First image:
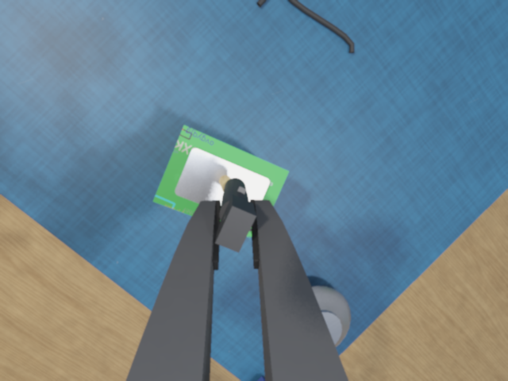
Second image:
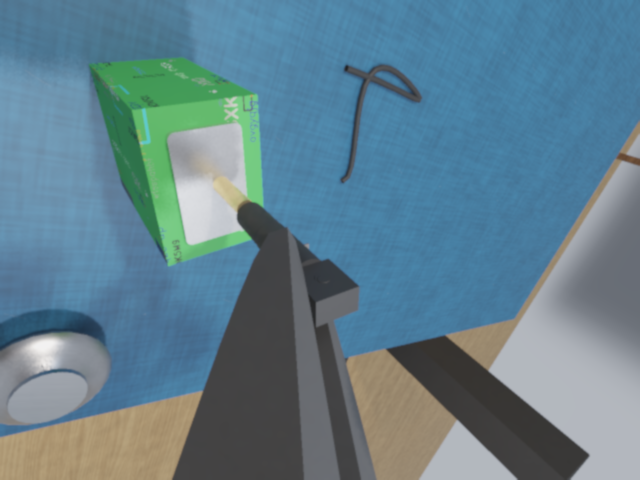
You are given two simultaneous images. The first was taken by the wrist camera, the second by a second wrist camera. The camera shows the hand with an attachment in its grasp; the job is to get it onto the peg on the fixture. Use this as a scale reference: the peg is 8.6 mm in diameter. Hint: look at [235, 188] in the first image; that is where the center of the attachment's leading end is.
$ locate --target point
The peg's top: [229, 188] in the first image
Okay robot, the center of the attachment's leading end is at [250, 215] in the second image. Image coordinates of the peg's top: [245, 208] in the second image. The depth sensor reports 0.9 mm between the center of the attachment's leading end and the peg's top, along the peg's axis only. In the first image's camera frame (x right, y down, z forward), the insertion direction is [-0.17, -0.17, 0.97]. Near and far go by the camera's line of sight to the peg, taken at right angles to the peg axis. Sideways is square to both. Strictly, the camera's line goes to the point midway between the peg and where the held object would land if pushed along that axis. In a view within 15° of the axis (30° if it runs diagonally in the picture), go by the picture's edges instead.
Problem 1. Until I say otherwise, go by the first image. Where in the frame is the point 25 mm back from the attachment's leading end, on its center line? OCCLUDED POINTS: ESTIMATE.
[235, 198]
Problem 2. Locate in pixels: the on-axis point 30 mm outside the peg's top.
[234, 198]
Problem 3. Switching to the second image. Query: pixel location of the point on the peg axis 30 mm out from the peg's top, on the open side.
[278, 240]
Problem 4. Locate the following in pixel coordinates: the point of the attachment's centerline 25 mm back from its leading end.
[272, 238]
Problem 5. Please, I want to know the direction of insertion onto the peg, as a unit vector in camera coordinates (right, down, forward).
[-0.56, -0.48, 0.67]
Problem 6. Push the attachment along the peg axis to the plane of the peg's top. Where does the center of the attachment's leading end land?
[249, 214]
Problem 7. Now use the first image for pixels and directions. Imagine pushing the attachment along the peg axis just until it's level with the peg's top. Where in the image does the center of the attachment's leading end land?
[234, 188]
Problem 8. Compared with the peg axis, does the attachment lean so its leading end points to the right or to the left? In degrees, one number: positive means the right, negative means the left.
6
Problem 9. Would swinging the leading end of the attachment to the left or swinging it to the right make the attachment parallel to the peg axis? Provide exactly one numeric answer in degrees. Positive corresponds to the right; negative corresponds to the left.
-6
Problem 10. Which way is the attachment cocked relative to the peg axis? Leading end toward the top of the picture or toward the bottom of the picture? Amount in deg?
2° up
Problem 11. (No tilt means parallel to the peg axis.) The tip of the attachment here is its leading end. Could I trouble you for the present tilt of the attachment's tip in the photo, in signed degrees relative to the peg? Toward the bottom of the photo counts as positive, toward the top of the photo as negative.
-2°
